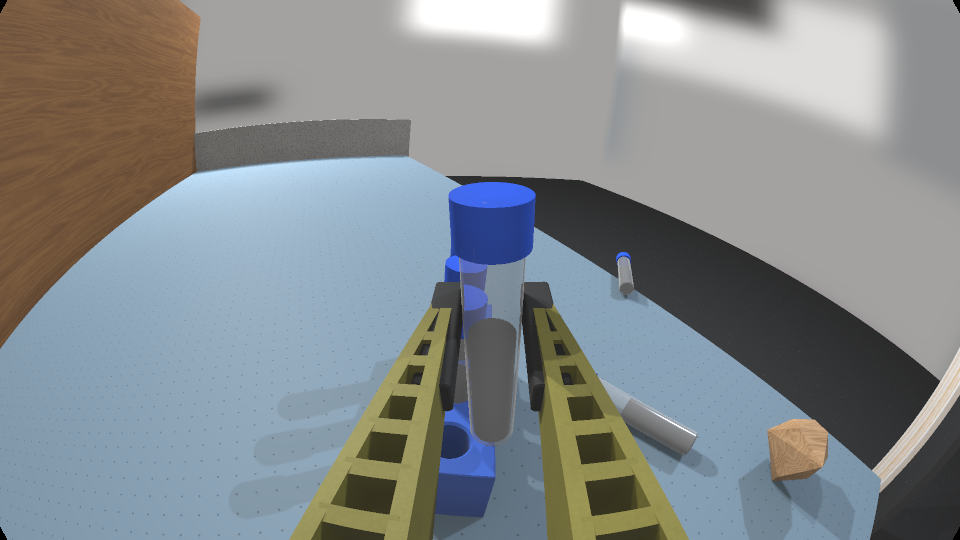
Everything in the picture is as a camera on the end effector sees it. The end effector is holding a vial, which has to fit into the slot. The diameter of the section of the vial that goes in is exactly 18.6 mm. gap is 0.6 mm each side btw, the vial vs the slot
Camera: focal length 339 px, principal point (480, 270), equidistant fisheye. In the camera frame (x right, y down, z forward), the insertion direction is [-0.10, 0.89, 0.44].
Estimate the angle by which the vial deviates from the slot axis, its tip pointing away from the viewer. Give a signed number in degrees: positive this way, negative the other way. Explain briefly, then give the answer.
Tip at (491, 429)
50 mm back along its center line: (492, 348)
If it were straight, that would be at (509, 342)
The difference has a component of 7.4 px toward the viewer
At about 1.8 px/mm, that's 7.4 / 1.8 = 4.1 mm
Its top leans asin(4.1 / 50) = 5° that way, so its tip points away from the viewer
Answer: 5
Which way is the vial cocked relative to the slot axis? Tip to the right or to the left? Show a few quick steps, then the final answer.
Tip at (491, 429)
50 mm back along its center line: (492, 348)
If it were straight, that would be at (509, 342)
The difference has a component of 16.9 px to the left
At about 2.93 px/mm, that's 16.9 / 2.93 = 5.8 mm
Its top leans asin(5.8 / 50) = 7° that way, so its tip points to the right
Answer: Right
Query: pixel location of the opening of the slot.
(449, 439)
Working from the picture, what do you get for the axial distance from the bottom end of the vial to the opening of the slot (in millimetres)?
11.1 mm
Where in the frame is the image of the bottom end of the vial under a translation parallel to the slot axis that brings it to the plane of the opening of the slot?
(488, 443)
